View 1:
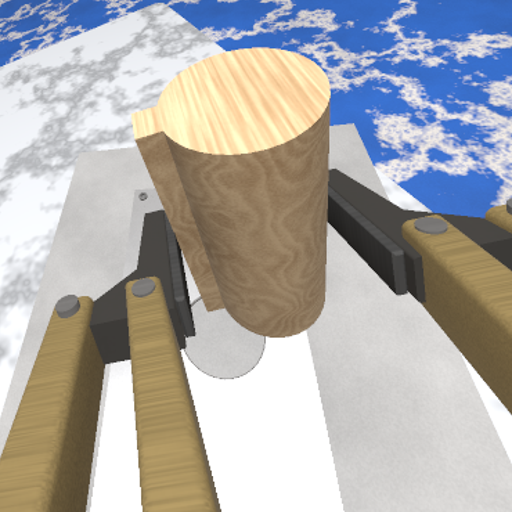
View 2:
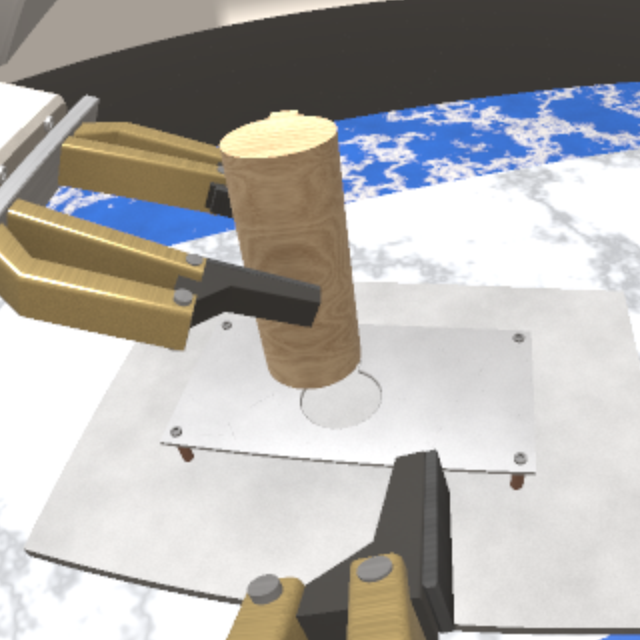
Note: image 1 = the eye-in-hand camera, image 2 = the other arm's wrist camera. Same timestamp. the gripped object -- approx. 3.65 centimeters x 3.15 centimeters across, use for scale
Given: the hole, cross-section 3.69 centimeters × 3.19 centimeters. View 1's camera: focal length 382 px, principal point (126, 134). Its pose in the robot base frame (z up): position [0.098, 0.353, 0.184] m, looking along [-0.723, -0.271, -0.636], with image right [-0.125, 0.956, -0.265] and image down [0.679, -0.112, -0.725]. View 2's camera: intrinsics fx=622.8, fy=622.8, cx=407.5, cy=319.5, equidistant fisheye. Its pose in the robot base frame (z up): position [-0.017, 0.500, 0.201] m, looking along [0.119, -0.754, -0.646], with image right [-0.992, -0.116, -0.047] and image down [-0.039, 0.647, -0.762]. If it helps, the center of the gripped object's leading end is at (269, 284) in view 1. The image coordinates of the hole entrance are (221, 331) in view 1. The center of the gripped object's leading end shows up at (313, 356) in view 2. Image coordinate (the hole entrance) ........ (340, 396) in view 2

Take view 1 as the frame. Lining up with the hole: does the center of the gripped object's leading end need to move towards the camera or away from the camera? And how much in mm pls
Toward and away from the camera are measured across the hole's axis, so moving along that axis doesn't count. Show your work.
View 1: tip at (269, 284), hole at (221, 331)
View 2: tip at (313, 356), hole at (340, 396)
Let g be the gap along the axis, d the offset away from view 1's camera, and s the offset to the right in view 1
s ≈ 18.7 mm
In view 1 it looks 10.1 mm out along the axis: 0.36 g + 0.92 d - 0.14 s = 10.1
In view 2 it looks 14.6 mm out along the axis: 0.69 g - 0.18 d - 0.7 s = 14.6
Solving: g = 39.7 mm, d = -1.7 mm
Answer: 1.7 mm away

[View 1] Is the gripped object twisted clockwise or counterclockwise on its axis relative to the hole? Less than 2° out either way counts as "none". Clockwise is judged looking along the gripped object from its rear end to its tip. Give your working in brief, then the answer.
Across its tip, its midline runs from (212, 297) to (328, 270)
Matched to the hole, that would run from (210, 286) to (333, 282)
So it's rolled about 12° counterclockwise
Answer: Counterclockwise

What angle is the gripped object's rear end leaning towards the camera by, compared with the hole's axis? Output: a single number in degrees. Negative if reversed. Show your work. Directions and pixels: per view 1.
If it were straight, the gripped object would be seen about 26° from end-on
It's seen about 26° from end-on
Its rear end leans 26 - 26 = 0°
Answer: 0

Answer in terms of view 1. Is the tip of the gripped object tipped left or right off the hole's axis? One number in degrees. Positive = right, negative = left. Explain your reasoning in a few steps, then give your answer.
Tip at (269, 284)
50 mm back along its center line: (251, 182)
If it were straight, that would be at (263, 181)
The difference has a component of 11.4 px left
At about 4.51 px/mm, that's 11.4 / 4.51 = 2.5 mm
Its rear end leans asin(2.5 / 50) = 3° that way, so its tip points right
Answer: +3
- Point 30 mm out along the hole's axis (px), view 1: (212, 297)
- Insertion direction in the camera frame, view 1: [0.26, 0.73, 0.64]
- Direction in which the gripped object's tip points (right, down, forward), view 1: [0.31, 0.72, 0.62]
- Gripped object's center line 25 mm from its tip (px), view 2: (302, 293)
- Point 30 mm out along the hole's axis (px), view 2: (330, 340)
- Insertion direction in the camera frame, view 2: [0.05, 0.76, 0.65]
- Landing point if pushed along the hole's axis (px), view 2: (330, 433)
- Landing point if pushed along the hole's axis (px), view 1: (271, 334)

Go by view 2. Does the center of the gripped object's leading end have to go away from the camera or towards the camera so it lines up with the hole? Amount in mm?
17.5 mm away

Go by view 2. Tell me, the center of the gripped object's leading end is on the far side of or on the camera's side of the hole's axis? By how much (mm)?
17.5 mm to the camera's side
